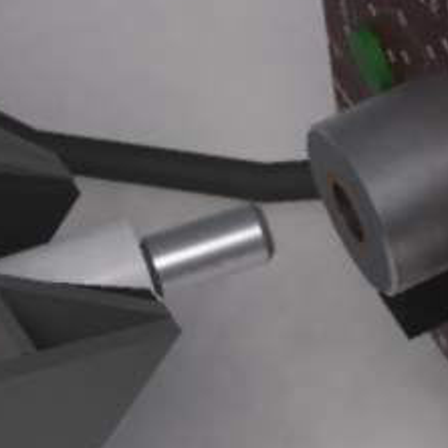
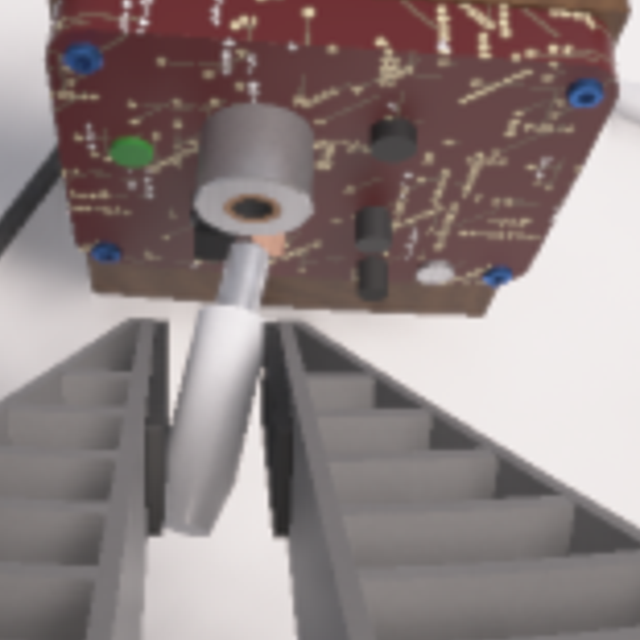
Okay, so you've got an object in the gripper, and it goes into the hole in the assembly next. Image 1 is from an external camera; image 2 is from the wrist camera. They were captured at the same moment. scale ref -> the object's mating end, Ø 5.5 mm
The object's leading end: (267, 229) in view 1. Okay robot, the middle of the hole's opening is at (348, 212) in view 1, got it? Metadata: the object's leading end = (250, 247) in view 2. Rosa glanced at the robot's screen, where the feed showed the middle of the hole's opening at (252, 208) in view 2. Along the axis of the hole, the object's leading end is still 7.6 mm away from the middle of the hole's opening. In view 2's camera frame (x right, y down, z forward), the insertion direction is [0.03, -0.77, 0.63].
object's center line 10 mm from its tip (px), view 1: (155, 266)
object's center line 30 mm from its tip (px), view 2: (201, 459)
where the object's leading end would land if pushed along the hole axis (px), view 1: (345, 193)
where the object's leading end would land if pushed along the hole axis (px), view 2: (253, 198)
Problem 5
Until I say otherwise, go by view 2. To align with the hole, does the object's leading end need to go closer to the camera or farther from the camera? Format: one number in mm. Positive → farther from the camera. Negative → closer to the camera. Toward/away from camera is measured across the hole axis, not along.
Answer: 2.8
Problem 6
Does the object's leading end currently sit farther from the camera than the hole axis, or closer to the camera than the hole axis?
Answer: closer
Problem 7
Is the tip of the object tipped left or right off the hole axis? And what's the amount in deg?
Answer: right, 9°
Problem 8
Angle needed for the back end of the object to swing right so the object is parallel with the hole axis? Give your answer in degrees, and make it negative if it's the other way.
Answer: 9
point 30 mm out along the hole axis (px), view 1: (33, 360)
